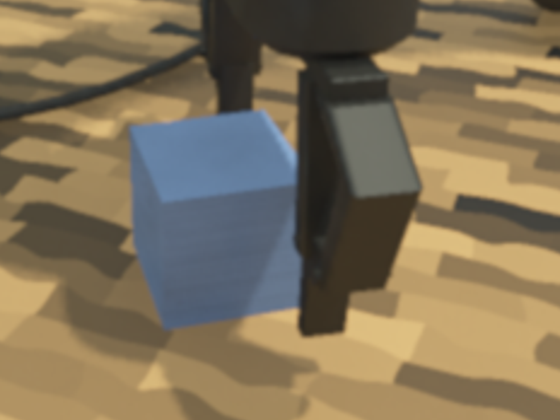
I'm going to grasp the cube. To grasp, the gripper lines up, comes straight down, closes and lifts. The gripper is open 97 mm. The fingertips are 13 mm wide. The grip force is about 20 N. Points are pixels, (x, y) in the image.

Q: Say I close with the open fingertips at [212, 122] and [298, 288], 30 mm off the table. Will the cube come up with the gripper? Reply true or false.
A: true
